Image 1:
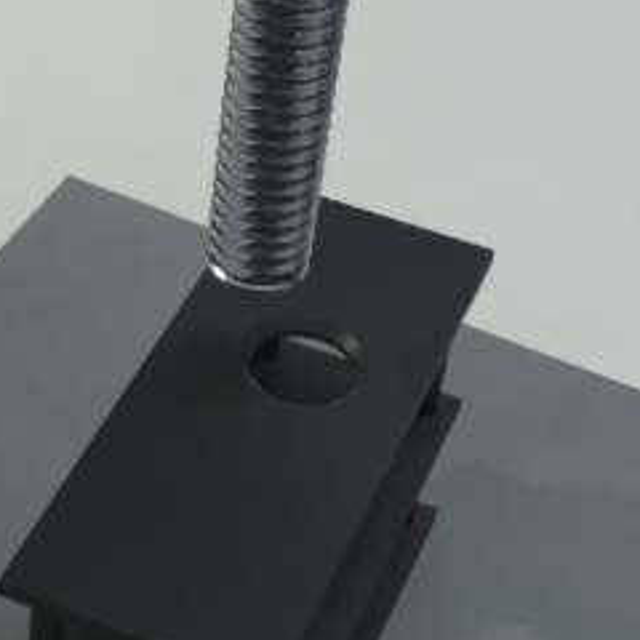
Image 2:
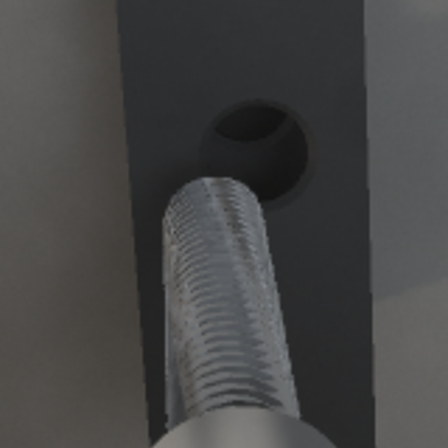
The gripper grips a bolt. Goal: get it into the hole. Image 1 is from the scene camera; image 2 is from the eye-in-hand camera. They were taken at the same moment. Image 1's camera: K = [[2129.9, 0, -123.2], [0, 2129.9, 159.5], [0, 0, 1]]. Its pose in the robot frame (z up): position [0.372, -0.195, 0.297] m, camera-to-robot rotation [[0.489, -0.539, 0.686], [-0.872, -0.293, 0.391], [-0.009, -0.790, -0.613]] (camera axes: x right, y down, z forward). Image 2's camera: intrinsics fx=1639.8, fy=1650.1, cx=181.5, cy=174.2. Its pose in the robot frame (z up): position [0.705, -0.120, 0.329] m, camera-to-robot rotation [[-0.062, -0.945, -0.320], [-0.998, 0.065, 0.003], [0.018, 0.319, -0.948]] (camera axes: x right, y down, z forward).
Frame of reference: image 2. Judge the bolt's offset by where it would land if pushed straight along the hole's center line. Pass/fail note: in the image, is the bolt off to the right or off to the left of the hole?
Off to the left

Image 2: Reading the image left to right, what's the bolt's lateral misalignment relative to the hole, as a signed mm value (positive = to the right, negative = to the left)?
-8.8 mm

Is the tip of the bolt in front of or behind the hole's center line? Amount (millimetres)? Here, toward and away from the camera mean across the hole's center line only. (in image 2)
behind, 2.9 mm

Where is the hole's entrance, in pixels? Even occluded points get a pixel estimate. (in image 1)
(303, 360)

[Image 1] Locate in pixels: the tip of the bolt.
(256, 262)

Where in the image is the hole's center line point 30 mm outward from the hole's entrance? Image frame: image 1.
(326, 213)

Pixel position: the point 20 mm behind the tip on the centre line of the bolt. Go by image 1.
(270, 158)

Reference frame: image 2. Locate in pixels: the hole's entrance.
(258, 156)

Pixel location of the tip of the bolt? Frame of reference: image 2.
(212, 220)

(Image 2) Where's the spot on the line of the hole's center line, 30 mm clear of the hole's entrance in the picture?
(270, 218)

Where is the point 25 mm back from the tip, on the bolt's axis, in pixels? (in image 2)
(219, 281)

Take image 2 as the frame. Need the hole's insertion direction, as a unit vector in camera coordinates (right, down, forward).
[-0.02, -0.32, 0.95]

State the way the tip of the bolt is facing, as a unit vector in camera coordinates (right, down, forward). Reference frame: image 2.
[-0.02, -0.32, 0.95]

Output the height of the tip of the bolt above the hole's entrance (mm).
19.6 mm

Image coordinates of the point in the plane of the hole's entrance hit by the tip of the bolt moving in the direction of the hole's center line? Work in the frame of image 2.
(208, 180)

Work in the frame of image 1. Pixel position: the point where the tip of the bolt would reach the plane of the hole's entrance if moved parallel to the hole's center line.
(244, 356)
